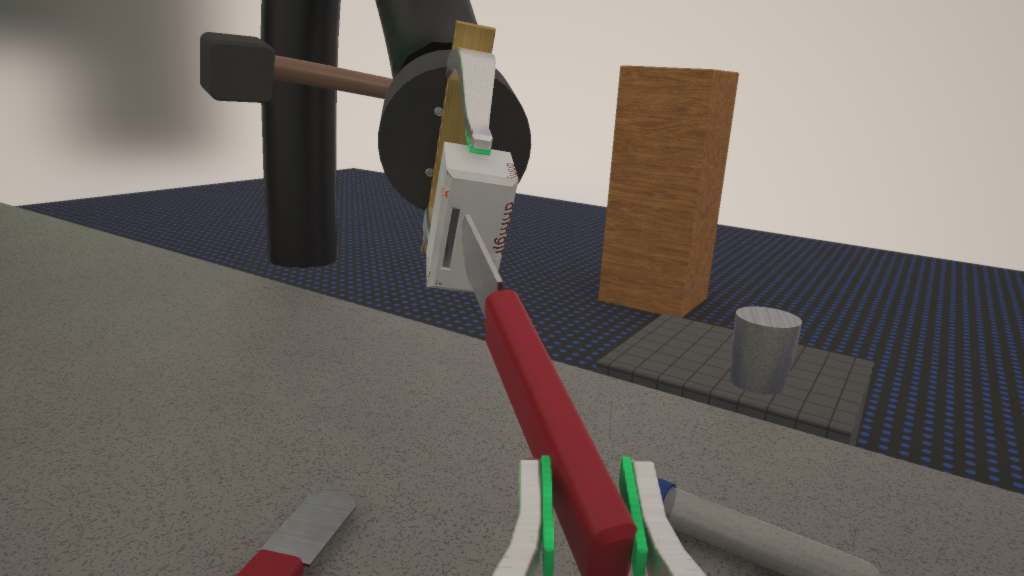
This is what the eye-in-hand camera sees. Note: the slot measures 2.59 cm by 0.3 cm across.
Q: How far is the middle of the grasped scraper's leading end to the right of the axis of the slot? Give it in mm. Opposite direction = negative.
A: 5
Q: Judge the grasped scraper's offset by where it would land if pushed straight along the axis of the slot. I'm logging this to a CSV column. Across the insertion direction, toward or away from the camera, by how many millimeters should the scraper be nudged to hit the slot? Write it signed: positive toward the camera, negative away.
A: -9
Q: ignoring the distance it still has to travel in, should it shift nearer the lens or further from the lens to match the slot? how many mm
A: further from the lens, 9 mm
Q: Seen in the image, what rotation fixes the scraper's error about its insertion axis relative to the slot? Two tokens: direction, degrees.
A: clockwise 12
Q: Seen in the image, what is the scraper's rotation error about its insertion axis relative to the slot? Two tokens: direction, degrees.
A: anticlockwise 12
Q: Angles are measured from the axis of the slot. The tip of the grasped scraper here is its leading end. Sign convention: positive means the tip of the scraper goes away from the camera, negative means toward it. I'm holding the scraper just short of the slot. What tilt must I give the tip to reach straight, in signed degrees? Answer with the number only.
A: 4
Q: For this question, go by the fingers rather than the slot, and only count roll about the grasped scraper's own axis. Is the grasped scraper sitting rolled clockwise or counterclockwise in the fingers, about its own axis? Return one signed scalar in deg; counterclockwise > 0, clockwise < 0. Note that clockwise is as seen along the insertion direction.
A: -1
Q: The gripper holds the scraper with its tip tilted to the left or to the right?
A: The tip is tilted to the left.
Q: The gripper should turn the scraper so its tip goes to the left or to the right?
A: So the tip goes to the right.
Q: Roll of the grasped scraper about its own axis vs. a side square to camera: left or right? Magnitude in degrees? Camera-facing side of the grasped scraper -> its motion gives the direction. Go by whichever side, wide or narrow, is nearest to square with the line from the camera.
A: 20° right
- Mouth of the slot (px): x=451, y=239
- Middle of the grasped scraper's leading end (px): x=463, y=234
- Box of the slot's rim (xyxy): [442, 208, 460, 268]
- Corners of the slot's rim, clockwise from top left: x=452, y=208, x=460, y=209, x=449, y=268, x=442, y=267
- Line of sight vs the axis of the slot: 27°
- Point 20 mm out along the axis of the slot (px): x=453, y=264
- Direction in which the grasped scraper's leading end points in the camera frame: [-0.28, -0.55, 0.78]
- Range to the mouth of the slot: 27.0 cm
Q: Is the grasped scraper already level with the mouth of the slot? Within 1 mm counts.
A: No
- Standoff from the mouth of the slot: 14 mm
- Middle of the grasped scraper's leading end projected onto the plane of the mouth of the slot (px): x=461, y=217
